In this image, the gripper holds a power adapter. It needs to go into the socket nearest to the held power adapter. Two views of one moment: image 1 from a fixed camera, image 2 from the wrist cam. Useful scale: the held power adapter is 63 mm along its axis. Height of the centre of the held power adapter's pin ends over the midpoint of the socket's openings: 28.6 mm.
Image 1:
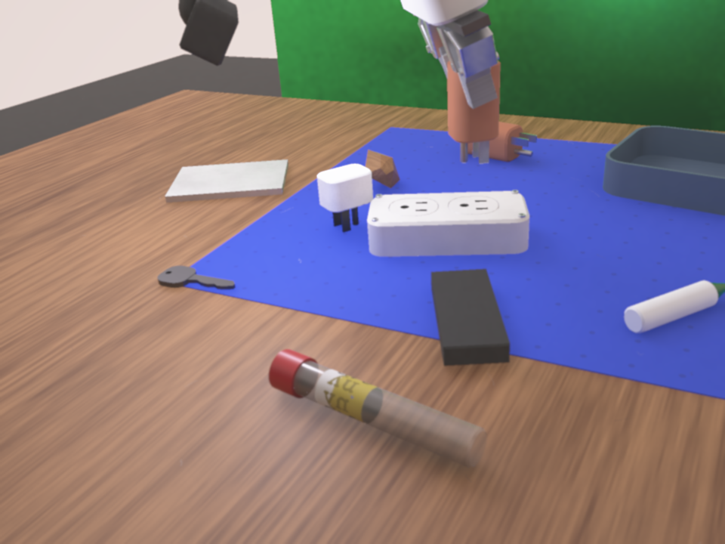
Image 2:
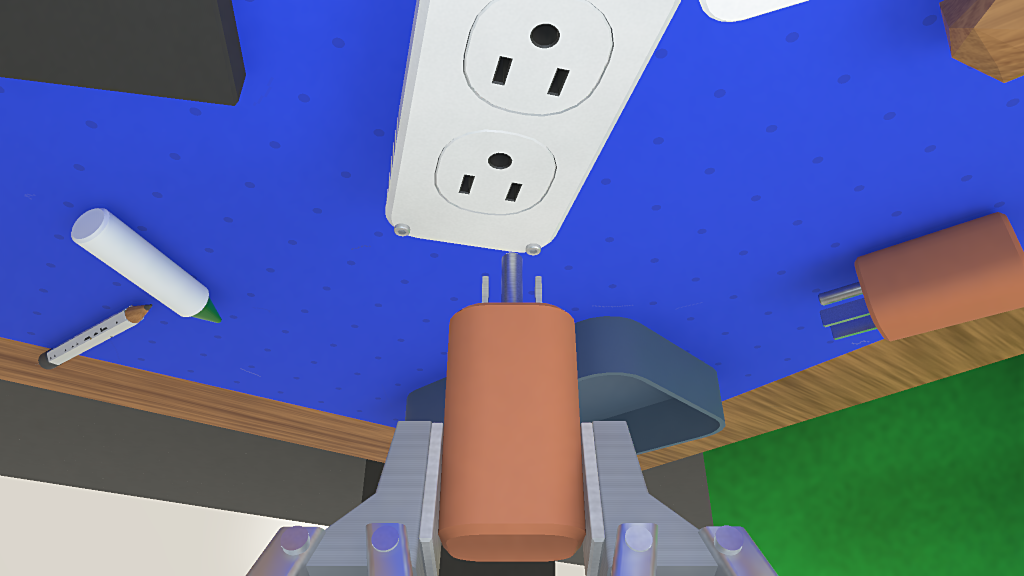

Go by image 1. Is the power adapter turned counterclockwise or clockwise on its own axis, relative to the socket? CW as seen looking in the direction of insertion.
Counterclockwise

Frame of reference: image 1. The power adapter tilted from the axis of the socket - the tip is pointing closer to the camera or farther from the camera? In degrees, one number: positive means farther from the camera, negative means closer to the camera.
0

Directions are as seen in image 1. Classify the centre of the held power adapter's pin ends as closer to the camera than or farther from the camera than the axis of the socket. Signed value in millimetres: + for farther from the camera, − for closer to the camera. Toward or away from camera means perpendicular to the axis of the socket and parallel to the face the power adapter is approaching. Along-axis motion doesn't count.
4.5

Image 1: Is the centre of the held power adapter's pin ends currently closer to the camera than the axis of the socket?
No
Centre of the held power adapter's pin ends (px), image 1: (472,160)
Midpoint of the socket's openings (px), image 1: (473,205)
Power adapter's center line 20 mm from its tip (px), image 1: (473,130)
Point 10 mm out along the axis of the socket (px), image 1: (473,190)
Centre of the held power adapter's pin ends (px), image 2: (512,270)
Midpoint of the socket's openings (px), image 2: (494,176)
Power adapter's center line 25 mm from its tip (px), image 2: (512,366)
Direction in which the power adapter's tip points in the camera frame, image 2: [0.00, -0.85, 0.52]
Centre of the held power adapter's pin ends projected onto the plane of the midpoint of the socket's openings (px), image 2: (512,178)
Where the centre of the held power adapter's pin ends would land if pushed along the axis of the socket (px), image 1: (472,202)
